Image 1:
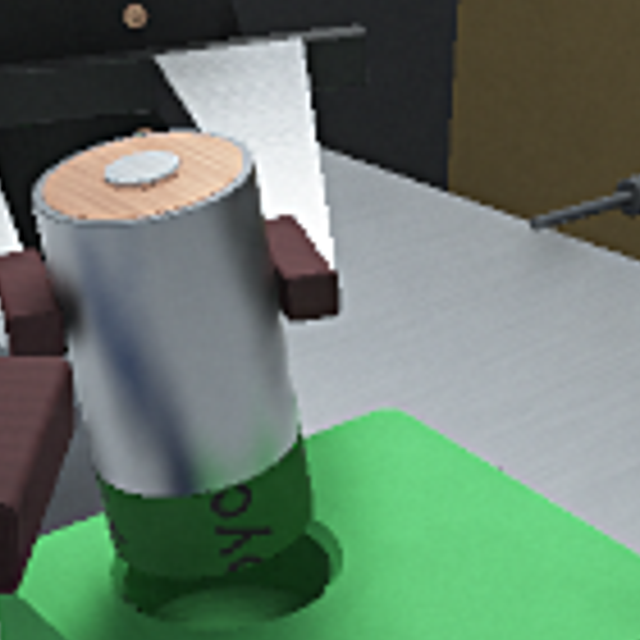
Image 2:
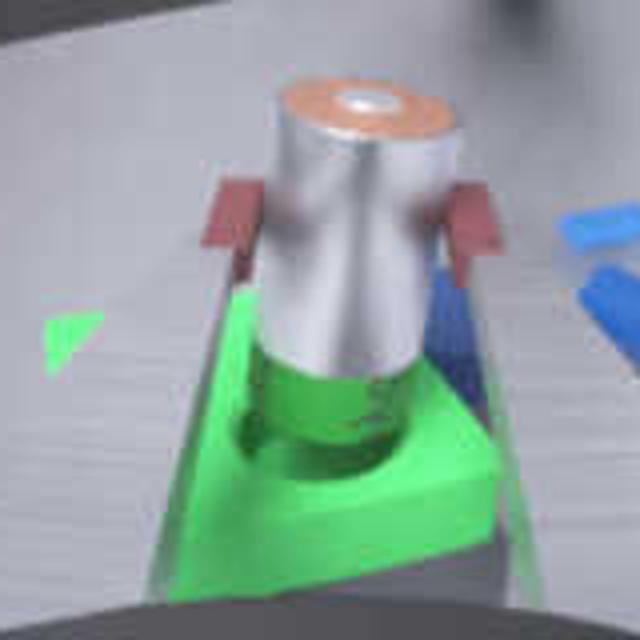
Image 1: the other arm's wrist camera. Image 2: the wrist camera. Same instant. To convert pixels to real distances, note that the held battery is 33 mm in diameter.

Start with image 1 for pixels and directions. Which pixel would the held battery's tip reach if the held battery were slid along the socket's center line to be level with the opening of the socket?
[215, 562]

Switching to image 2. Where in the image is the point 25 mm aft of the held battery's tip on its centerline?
[342, 286]

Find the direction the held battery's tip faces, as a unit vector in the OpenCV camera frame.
[-0.13, 0.93, 0.35]

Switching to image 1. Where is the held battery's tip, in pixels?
[213, 519]

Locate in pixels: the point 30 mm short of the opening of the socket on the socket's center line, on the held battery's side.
[216, 399]

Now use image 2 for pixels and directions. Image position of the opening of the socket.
[318, 423]

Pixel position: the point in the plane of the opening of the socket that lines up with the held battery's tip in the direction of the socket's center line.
[327, 425]

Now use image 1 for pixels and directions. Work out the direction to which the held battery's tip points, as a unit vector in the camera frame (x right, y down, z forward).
[0.12, 0.88, 0.47]

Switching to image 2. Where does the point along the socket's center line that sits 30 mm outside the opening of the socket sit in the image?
[318, 298]

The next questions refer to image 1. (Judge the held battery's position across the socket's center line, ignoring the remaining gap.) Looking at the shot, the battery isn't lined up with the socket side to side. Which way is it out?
Left

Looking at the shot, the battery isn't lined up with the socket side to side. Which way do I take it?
Right

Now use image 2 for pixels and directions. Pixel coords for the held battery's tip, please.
[327, 394]

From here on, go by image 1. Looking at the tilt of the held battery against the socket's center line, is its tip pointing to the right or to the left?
right

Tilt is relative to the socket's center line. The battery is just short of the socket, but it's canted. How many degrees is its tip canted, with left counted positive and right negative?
-6.3°

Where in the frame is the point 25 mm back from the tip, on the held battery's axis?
[185, 385]

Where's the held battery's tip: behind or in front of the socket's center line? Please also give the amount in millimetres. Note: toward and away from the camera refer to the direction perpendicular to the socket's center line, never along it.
0 mm

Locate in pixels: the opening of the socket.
[227, 562]

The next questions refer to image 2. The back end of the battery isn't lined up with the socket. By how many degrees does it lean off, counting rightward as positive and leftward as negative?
+6.5°

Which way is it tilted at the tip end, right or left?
left
